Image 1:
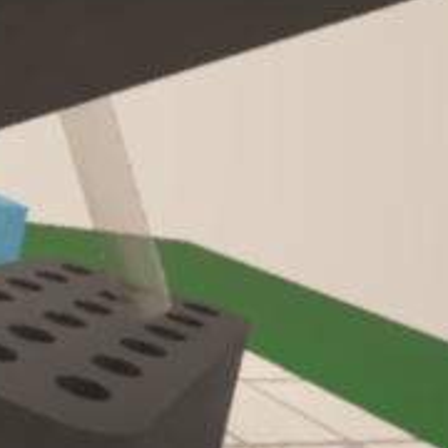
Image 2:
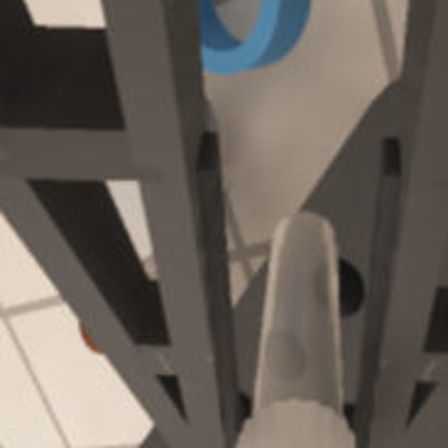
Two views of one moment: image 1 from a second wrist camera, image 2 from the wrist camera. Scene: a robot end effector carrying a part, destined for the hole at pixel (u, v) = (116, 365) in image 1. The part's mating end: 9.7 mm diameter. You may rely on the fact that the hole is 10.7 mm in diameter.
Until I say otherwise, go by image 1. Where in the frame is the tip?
(146, 310)
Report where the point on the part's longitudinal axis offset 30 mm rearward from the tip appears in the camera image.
(100, 158)
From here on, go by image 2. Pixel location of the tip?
(304, 241)
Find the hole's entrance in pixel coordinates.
(338, 288)
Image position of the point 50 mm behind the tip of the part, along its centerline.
(297, 415)
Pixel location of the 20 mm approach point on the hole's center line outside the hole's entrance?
(281, 327)
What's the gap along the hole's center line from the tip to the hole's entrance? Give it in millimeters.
15.4 mm
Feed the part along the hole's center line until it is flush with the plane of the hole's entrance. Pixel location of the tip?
(349, 216)
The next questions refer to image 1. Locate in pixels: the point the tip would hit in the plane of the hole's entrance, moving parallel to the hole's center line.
(128, 389)
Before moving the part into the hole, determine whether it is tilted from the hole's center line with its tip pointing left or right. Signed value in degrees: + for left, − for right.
-27
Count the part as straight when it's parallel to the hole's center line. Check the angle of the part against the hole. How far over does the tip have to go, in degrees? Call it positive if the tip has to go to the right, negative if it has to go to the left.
-27°
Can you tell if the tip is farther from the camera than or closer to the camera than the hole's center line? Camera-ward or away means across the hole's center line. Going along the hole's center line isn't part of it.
Closer
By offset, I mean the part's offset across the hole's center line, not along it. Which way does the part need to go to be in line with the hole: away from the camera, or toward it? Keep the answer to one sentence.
It needs to go away from the camera.
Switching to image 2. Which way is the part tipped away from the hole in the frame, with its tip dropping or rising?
rising
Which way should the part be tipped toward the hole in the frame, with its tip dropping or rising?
dropping
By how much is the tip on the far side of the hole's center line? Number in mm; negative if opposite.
-8.6
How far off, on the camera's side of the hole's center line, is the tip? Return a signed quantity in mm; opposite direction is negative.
8.6
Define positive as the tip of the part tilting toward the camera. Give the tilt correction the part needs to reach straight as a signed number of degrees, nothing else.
22
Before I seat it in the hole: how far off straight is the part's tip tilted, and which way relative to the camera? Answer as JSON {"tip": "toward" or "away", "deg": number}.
{"tip": "away", "deg": 22}
